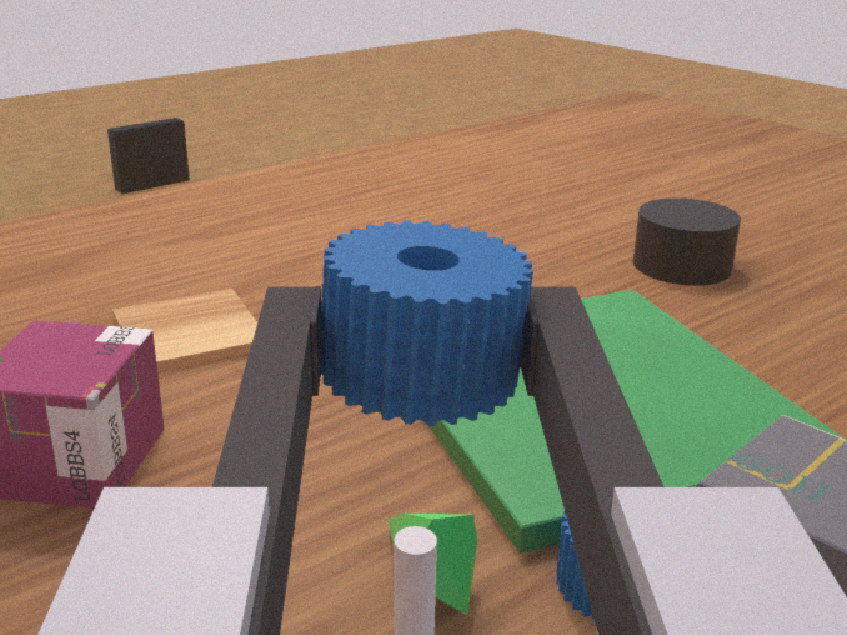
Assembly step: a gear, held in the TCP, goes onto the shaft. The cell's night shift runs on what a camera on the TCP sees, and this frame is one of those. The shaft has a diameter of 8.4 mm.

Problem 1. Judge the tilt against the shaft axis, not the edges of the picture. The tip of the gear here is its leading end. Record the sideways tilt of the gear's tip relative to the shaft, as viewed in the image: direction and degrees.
Left, 4°
